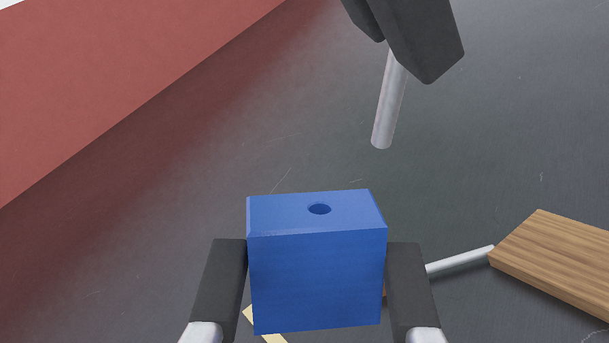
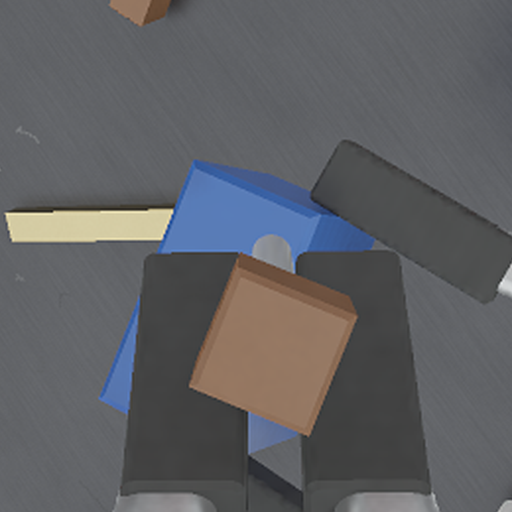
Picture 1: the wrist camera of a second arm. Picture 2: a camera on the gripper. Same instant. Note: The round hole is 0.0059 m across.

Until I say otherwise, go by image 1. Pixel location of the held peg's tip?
[380, 143]
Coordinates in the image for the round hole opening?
[319, 207]
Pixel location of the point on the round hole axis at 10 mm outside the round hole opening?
[320, 174]
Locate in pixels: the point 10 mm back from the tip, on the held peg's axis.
[388, 108]
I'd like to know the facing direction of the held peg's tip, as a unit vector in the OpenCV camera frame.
[-0.05, 0.69, 0.72]
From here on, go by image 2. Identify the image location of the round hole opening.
[208, 295]
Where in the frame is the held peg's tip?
[271, 254]
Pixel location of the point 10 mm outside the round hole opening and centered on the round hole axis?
[180, 297]
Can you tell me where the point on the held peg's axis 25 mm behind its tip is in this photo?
[271, 281]
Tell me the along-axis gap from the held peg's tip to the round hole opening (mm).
23.8
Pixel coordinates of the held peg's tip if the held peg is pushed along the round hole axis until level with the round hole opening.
[329, 255]
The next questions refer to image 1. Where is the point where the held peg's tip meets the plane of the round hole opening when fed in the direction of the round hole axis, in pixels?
[374, 232]
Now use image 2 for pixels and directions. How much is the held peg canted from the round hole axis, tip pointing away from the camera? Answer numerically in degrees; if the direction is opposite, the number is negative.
19
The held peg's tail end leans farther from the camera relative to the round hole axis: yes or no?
no
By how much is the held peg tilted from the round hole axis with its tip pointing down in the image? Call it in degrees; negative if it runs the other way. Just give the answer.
-7
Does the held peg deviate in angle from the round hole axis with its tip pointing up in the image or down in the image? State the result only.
up
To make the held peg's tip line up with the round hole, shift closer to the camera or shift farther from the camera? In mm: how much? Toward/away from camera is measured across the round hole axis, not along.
17.0 mm farther
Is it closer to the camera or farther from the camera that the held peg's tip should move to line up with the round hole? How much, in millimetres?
17.0 mm farther
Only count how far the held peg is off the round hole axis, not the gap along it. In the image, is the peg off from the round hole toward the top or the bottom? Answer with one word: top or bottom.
top
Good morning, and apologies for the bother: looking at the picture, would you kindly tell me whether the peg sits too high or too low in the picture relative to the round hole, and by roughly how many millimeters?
Too high, by 5.0 mm
